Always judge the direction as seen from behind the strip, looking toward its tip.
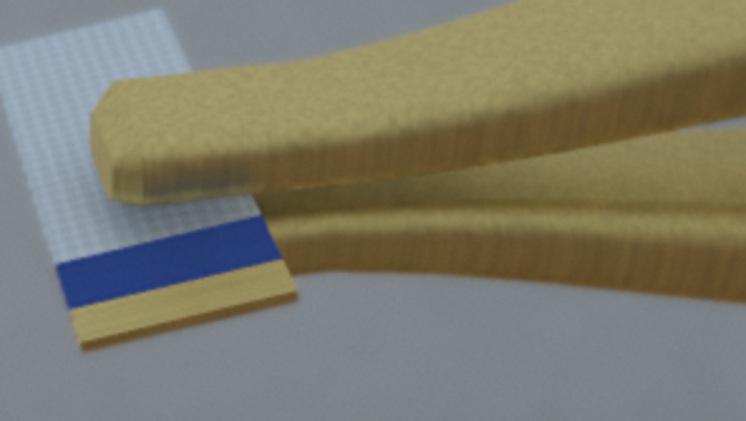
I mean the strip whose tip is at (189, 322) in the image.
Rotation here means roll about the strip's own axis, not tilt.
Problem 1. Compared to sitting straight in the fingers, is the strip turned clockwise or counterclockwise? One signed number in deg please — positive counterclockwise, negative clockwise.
-9
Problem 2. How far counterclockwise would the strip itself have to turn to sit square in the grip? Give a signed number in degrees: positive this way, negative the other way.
9
